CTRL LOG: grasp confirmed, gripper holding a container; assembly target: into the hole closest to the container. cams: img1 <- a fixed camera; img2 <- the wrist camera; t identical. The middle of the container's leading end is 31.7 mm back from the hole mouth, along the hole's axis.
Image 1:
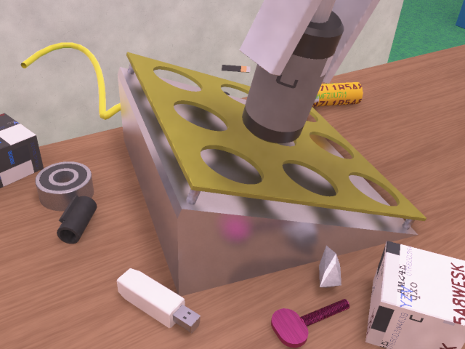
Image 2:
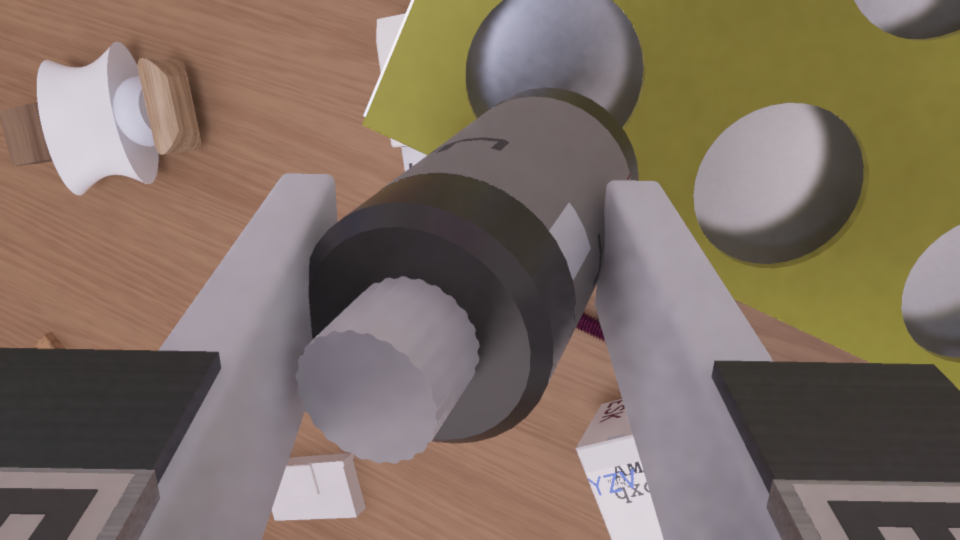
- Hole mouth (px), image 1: [232, 163]
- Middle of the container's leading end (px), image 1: [270, 125]
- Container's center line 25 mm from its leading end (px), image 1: [285, 84]
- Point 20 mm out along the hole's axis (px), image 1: [247, 132]
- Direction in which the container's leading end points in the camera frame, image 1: [-0.22, 0.70, 0.67]
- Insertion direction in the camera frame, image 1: [-0.39, 0.81, 0.43]
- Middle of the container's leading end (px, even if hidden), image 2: [552, 172]
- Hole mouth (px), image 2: [554, 77]
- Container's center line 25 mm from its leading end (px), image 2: [510, 223]
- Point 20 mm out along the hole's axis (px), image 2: [561, 94]
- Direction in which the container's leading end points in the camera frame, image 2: [0.33, -0.41, 0.85]
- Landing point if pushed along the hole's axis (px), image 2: [544, 132]
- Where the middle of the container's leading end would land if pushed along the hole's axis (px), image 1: [245, 176]
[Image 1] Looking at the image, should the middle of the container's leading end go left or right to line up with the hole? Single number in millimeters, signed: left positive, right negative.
9.3
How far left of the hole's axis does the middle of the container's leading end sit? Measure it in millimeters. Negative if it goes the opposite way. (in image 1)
-9.3
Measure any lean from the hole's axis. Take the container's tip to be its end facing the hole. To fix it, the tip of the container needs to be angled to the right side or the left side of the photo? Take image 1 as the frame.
It needs to be angled to the left side.
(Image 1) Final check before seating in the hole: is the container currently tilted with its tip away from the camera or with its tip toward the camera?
It is tilted with its tip 17.0° away from the camera.
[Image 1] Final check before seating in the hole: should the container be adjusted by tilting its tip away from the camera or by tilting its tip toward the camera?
It should be adjusted by tilting its tip 17.0° toward the camera.
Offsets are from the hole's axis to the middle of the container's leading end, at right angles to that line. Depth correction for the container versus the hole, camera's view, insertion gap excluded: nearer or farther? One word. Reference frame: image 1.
farther
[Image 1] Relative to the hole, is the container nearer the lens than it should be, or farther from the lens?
Nearer
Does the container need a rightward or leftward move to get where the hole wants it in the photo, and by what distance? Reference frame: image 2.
Rightward, 1.7 mm
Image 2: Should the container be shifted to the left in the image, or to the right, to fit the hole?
It should be shifted to the right.
